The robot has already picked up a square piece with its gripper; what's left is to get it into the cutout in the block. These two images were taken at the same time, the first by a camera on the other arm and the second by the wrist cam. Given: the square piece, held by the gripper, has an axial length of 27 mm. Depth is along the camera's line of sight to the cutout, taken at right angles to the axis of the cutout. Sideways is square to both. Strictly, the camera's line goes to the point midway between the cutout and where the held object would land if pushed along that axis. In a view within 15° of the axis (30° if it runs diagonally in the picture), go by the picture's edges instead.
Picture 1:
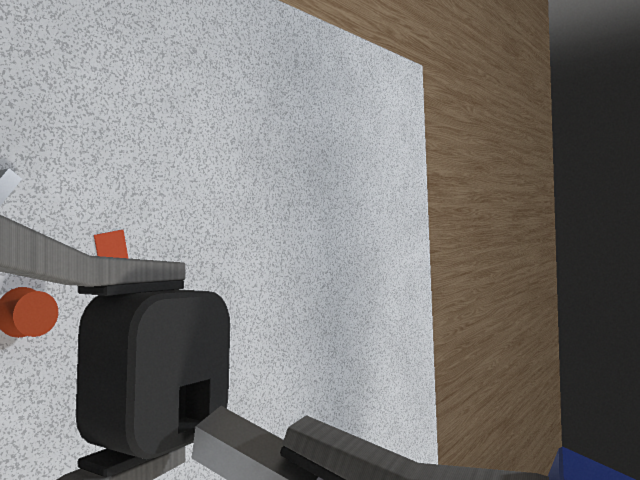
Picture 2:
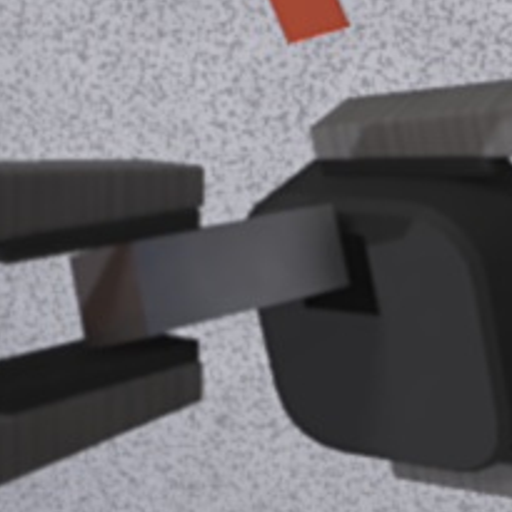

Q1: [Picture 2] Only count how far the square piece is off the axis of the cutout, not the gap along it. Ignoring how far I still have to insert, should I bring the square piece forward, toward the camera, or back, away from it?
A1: I should bring it back.
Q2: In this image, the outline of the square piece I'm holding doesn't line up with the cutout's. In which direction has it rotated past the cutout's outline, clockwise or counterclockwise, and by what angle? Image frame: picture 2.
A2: Counterclockwise, 17°.
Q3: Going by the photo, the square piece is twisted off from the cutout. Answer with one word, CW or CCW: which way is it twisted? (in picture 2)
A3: CCW
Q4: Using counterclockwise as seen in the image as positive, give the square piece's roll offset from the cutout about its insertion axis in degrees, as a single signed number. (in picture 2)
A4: 17
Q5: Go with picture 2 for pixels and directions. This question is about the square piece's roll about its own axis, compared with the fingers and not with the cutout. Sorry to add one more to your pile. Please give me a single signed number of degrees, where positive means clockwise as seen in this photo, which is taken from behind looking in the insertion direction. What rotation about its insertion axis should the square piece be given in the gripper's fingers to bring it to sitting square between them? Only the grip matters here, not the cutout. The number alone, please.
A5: 16
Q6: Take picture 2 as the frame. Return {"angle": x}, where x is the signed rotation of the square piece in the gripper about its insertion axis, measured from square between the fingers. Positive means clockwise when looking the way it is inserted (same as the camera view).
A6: {"angle": -16}
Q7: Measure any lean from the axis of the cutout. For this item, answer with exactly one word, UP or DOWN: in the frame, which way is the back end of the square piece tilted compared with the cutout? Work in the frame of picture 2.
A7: UP
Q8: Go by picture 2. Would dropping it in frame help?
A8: Yes
